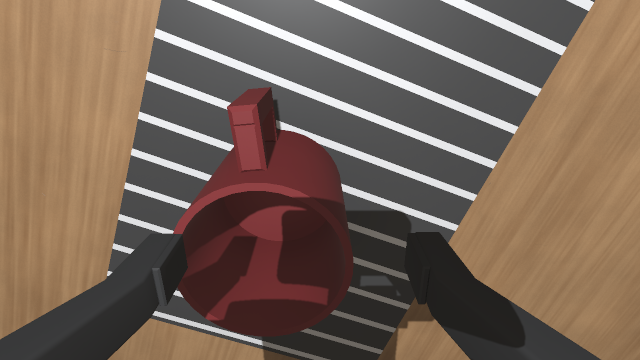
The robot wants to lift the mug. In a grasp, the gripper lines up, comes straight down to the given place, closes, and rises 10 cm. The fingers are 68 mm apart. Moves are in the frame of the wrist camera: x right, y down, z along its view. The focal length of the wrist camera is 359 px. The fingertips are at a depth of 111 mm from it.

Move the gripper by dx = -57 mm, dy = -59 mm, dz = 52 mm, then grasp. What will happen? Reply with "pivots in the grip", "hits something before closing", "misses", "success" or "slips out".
hits something before closing

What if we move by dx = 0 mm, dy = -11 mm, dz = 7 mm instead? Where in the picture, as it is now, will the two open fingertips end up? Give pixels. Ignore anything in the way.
(193, 214) and (400, 213)

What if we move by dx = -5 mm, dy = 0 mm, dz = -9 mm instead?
(156, 256) and (394, 255)

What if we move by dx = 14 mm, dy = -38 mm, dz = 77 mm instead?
(268, 149) and (398, 149)

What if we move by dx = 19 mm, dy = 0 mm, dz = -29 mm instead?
(222, 275) and (519, 273)

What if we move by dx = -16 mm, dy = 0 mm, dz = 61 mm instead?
(199, 225) and (341, 224)

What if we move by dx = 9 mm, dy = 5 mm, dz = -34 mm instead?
(170, 305) and (485, 303)

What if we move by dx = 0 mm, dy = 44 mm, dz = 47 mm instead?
(225, 329) and (380, 328)

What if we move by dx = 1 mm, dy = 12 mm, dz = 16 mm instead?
(206, 276) and (397, 275)
